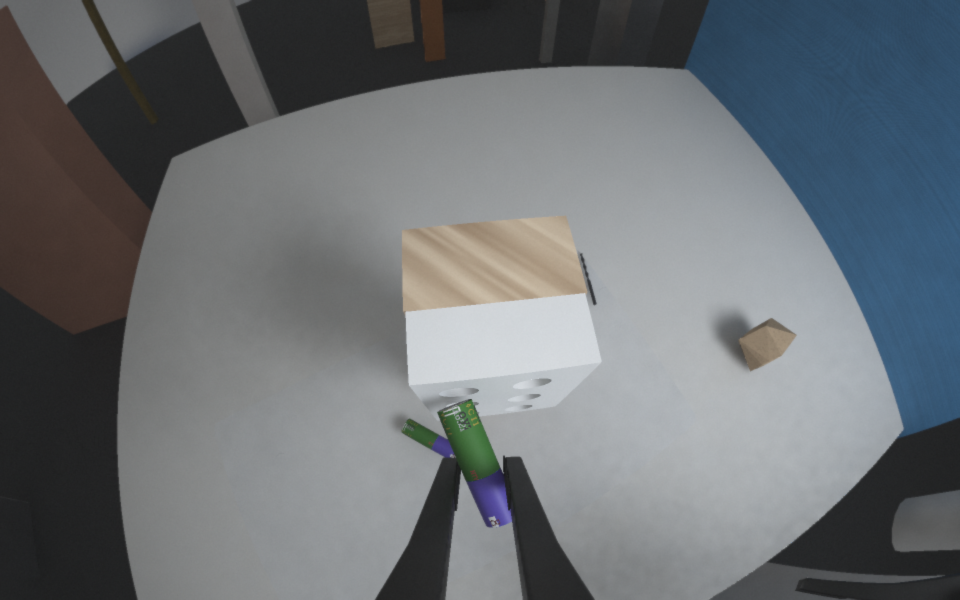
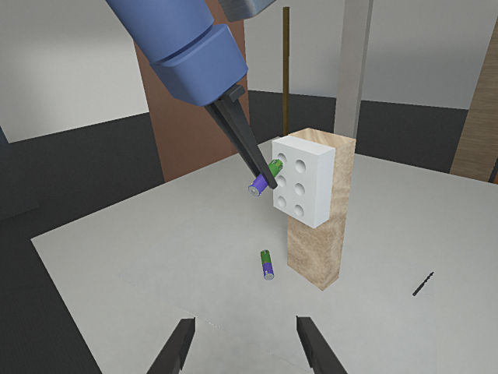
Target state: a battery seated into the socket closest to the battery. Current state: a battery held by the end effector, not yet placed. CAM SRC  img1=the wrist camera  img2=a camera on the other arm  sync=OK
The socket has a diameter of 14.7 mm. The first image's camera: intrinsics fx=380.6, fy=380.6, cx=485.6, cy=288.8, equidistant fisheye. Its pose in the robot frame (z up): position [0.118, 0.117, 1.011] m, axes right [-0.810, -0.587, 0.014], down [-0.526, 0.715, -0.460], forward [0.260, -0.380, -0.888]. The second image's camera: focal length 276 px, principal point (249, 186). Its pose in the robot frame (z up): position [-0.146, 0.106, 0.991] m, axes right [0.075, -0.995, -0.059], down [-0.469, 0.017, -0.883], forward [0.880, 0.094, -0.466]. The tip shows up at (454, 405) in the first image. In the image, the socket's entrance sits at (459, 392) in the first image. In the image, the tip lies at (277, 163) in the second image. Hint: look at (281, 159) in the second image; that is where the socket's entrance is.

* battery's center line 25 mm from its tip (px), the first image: (478, 464)
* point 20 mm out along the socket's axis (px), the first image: (464, 445)
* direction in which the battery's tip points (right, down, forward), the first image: [-0.37, -0.91, 0.19]
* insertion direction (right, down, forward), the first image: [-0.12, -0.88, 0.46]
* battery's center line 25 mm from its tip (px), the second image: (266, 176)
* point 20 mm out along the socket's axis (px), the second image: (268, 164)
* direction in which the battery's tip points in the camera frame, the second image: [0.55, -0.61, 0.57]
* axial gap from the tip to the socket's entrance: 4 mm
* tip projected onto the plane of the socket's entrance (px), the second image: (280, 162)
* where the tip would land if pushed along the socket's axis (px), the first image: (453, 395)
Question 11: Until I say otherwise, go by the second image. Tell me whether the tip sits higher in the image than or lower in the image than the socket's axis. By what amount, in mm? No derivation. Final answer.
lower, 3 mm
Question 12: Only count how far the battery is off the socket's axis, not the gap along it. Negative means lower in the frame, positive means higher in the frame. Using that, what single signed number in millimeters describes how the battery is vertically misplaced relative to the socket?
-3 mm
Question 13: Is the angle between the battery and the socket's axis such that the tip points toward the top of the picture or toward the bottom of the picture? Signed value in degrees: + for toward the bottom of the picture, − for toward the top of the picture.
-20
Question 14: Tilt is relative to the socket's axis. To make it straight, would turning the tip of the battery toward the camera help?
Yes
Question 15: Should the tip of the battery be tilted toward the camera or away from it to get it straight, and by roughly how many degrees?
Toward the camera, 7°
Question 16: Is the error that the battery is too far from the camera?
Yes
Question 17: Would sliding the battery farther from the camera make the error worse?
Yes
